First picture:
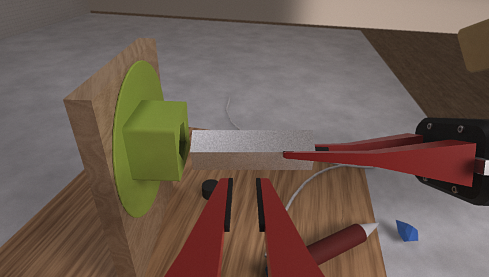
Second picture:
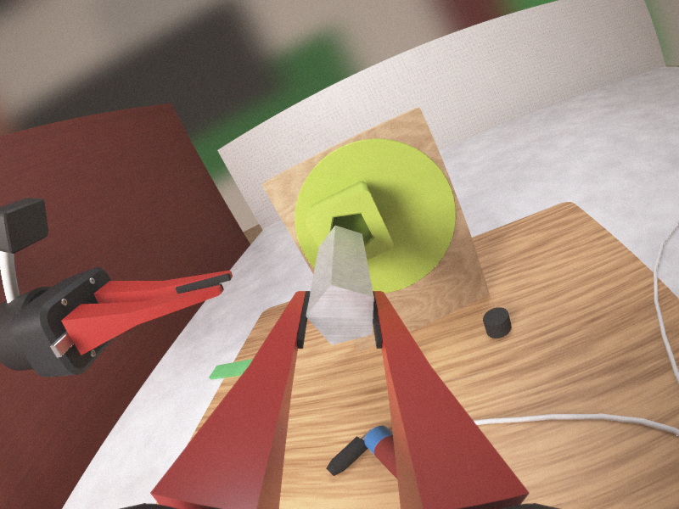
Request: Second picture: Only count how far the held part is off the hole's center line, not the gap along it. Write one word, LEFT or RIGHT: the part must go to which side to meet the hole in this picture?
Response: RIGHT

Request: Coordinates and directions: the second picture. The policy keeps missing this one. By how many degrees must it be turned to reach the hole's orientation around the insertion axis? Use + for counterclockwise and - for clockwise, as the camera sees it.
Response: 26°

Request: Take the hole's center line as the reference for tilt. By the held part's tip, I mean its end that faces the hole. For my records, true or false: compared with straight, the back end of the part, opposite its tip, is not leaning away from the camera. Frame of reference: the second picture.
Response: True

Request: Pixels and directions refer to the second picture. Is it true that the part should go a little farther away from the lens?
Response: No

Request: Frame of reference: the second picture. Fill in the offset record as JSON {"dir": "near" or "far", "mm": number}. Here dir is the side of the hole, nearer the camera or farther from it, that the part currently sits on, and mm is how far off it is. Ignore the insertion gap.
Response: {"dir": "far", "mm": 5.5}

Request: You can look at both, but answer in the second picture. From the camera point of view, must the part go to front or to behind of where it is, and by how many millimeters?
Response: To front, 5.5 mm
